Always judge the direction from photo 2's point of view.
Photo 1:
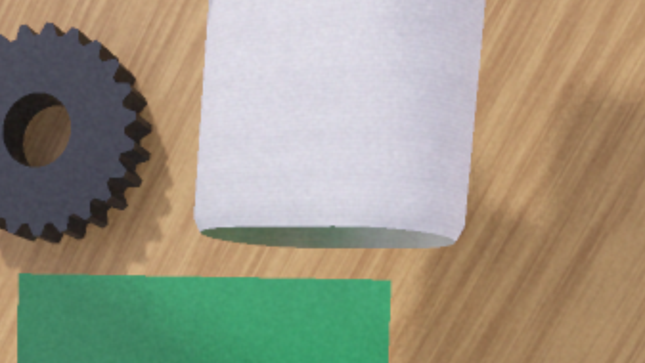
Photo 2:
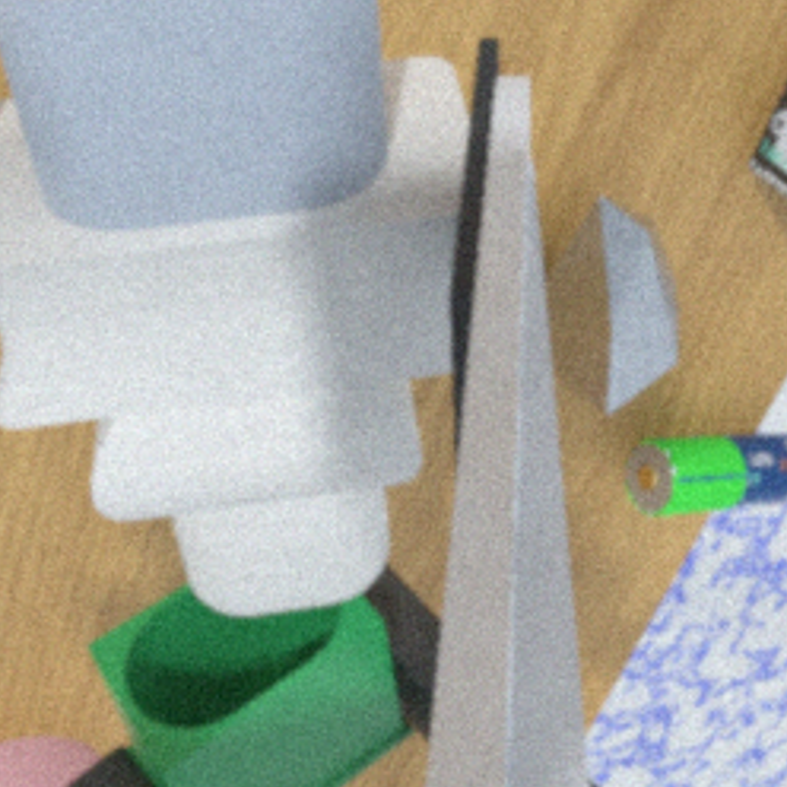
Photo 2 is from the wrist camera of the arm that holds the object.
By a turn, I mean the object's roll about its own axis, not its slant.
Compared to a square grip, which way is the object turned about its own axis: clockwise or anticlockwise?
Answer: anticlockwise
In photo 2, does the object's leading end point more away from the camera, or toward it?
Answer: away
